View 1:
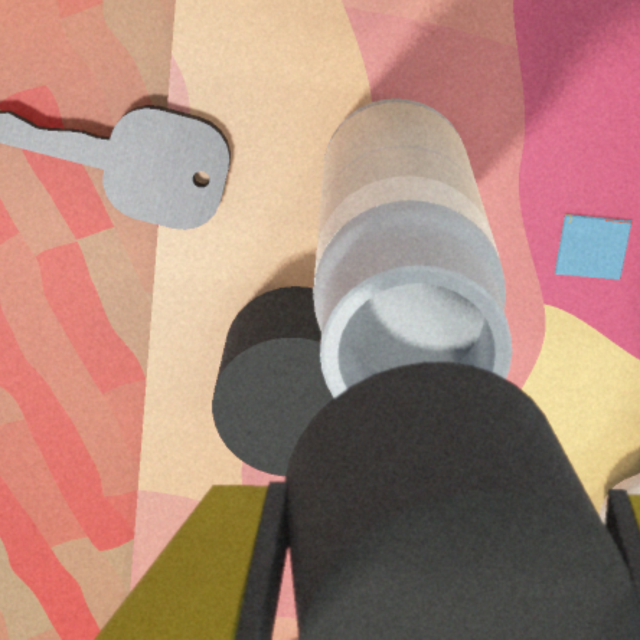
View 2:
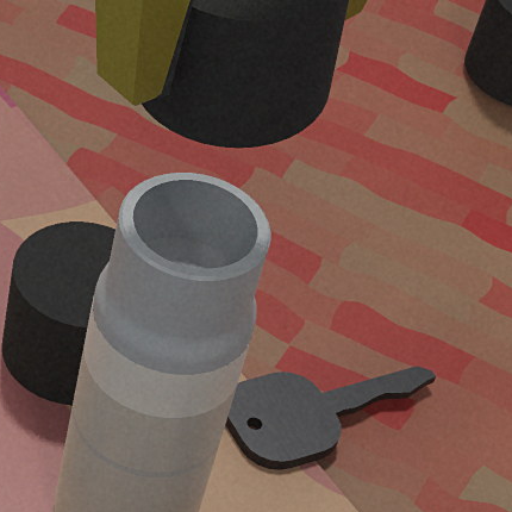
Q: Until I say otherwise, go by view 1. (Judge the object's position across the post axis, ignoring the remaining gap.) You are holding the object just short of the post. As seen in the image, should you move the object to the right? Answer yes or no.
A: Yes
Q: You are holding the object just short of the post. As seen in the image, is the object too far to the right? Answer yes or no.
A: No
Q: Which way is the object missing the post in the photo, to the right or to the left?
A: It's missing it to the left.
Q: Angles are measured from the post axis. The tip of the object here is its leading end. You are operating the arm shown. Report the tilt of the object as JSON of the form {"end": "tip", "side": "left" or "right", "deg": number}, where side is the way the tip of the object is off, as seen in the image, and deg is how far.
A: {"end": "tip", "side": "left", "deg": 7}
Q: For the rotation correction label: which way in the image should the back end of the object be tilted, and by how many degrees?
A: Left, 7°
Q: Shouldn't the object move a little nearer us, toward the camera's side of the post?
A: Yes
